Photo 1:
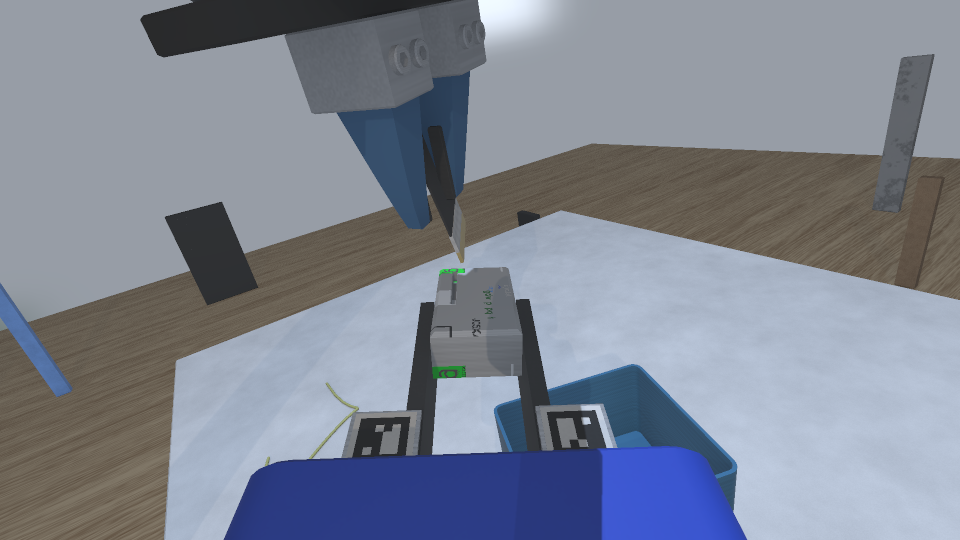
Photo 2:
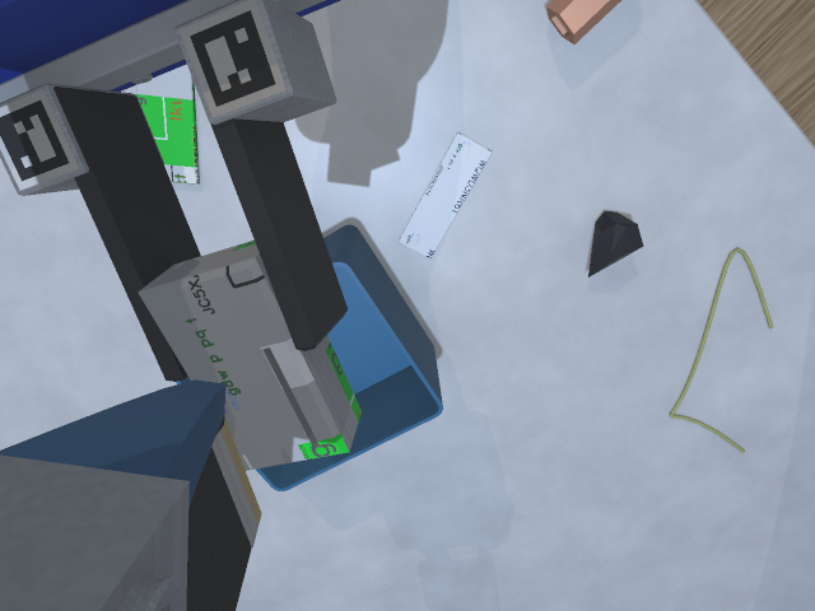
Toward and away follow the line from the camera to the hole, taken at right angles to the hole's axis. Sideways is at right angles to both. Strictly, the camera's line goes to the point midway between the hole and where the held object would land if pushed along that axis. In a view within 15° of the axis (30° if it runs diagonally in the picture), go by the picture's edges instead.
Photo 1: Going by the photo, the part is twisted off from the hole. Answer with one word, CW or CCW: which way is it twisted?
CW

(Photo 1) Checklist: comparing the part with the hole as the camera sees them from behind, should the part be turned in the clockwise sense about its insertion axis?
No

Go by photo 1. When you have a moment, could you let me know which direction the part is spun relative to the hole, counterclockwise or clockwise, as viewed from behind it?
Clockwise

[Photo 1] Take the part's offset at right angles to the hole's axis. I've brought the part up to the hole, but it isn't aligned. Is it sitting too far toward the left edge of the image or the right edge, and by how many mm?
The right edge, 3.9 mm

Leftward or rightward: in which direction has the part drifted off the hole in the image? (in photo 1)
Rightward

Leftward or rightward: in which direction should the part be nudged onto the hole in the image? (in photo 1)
Leftward

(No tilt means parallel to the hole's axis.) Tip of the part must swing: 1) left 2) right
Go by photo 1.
1

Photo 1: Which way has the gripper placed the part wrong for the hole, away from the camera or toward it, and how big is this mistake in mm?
Toward the camera, 3.1 mm.

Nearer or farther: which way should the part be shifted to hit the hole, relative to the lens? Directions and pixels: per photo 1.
Farther

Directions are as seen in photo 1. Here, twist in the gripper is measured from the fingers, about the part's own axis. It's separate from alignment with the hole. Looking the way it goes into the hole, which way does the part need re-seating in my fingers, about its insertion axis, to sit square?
Clockwise

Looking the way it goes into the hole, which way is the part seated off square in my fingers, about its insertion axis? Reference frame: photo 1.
Counterclockwise

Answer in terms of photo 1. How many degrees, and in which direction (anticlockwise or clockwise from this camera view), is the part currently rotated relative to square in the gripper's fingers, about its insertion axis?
23°, anticlockwise

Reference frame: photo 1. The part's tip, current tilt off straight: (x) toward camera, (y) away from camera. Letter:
y

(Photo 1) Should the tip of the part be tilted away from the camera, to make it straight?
No

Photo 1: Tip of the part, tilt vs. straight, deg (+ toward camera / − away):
-10°
